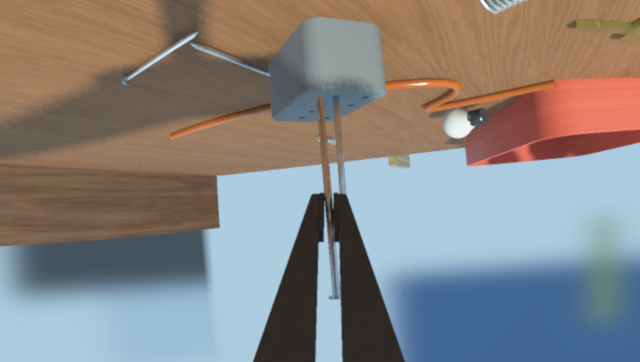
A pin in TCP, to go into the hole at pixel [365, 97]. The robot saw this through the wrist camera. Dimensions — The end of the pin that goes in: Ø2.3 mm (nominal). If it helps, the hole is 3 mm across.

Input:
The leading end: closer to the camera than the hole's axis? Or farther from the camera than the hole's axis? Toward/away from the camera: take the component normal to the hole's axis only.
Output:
Closer

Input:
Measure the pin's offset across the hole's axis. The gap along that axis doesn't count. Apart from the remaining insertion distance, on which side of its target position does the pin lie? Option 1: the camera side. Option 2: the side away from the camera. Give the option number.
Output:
1

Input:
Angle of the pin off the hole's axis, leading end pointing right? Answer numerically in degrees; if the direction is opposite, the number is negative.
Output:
-1

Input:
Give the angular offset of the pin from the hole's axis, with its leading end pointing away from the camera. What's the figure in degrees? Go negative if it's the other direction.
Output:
8

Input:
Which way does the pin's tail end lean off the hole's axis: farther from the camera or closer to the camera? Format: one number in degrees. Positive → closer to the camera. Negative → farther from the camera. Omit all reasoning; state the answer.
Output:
8

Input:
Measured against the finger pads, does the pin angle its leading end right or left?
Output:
Left

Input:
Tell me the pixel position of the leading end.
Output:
(319, 93)

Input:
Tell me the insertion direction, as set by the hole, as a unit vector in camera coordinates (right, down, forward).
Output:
[-0.07, -0.99, 0.11]

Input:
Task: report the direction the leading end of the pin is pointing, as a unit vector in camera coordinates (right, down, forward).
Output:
[-0.08, -0.97, 0.24]

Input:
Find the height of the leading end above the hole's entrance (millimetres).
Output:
3.2 mm

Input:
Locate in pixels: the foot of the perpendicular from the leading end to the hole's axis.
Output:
(365, 106)

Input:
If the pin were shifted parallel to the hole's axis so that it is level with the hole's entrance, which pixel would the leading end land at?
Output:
(319, 83)

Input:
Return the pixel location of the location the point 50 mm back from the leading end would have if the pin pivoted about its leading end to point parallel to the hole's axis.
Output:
(330, 254)
